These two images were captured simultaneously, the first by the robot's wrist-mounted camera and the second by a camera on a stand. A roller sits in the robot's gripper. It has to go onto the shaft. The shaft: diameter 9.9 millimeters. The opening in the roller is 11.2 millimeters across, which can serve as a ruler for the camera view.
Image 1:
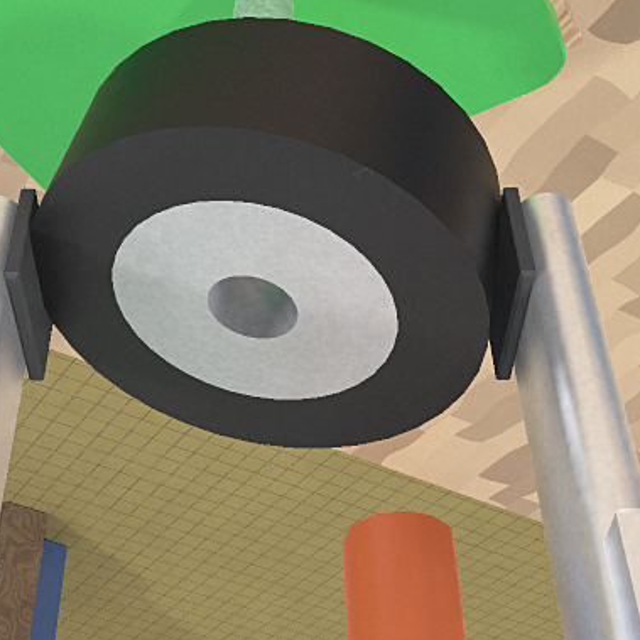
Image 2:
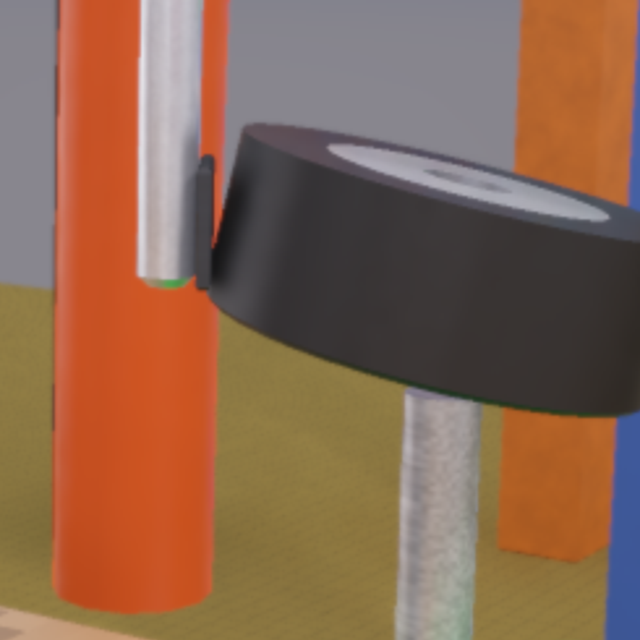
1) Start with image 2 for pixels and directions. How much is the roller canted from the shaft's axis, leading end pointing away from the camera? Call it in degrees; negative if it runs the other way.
0
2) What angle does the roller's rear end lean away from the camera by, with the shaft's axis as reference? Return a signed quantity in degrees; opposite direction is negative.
0
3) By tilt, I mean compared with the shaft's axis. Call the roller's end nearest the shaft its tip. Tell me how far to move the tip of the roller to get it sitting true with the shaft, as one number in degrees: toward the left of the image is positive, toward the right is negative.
-12°
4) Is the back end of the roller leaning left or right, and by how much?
Right, 12°
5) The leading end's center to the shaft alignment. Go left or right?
Right
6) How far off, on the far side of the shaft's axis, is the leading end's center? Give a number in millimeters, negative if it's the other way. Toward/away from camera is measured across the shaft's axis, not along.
-6.5
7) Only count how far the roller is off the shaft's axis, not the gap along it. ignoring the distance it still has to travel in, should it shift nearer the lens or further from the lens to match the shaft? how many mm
further from the lens, 6.5 mm
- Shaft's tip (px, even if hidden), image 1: (263, 187)
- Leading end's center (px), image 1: (286, 191)
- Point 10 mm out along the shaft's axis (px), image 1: (263, 239)
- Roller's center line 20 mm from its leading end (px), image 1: (253, 302)
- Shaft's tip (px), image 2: (443, 393)
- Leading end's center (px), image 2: (425, 345)
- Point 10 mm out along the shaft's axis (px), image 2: (446, 314)
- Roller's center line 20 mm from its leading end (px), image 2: (466, 188)
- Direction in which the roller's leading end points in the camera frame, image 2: [-0.23, 0.96, 0.19]
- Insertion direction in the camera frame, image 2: [-0.02, 0.99, 0.16]
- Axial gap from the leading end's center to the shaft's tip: 7.1 mm
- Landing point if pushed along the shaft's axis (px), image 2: (422, 402)
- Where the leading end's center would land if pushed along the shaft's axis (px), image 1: (286, 154)
